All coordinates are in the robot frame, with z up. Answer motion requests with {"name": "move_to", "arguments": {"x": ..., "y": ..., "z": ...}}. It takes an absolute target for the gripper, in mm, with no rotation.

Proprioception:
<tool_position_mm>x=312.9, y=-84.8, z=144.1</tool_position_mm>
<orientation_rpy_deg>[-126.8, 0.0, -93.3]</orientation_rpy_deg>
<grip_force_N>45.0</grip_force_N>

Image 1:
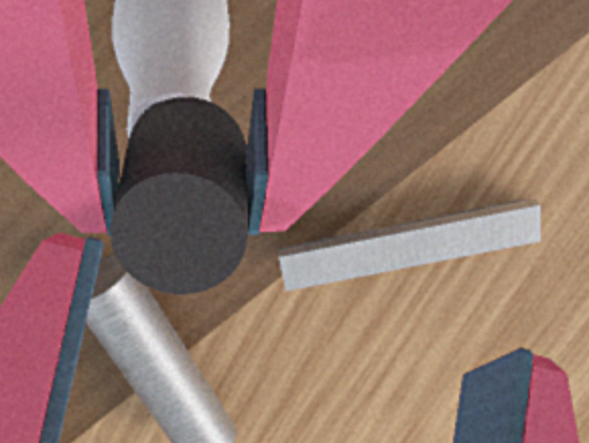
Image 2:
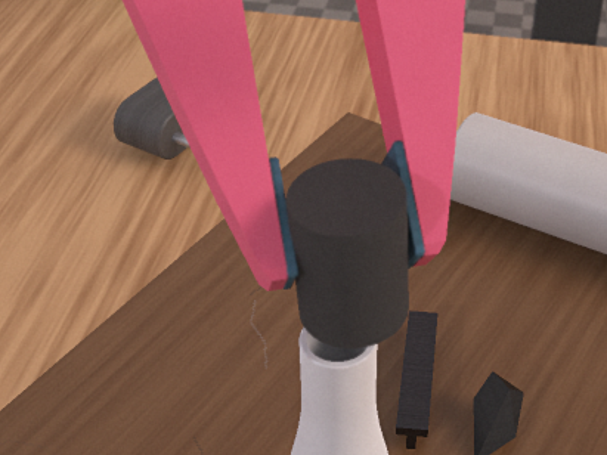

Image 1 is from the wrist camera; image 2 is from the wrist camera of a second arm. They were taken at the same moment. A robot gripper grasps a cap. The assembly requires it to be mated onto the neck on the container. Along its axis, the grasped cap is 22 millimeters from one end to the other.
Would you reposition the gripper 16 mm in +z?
{"name": "move_to", "arguments": {"x": 312.9, "y": -84.8, "z": 160.1}}
